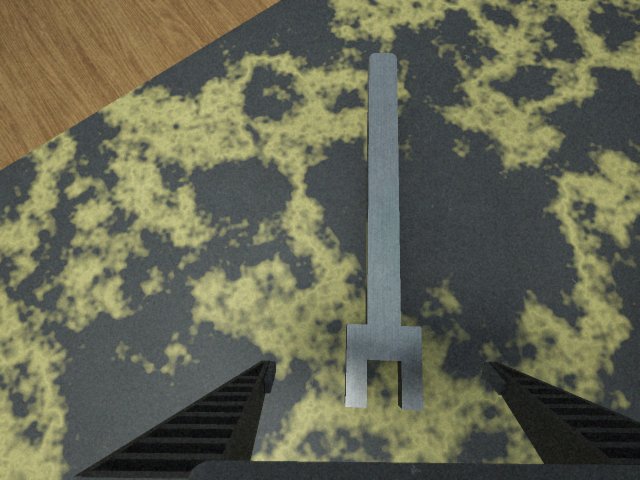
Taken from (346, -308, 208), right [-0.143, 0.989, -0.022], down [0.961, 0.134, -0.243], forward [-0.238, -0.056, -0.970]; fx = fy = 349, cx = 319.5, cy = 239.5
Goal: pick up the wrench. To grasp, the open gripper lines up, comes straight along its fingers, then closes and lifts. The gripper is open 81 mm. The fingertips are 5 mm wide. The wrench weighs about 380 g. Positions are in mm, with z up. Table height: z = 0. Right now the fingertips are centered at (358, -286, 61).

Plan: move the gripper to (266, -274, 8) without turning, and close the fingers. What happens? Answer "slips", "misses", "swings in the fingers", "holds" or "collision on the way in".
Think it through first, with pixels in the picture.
Open fingertips: (335, 201) and (469, 200)
Their height above the table: 8 mm
Way in: clear.
The fingers overlap it by 5 mm from their tips.
Width at the pads: 18 mm
Once gripped, the pads press on it about 5° from head-on.
Weight: about 380 g
Center of mass: (382, 227)
The pads can hold that.
Answer: holds
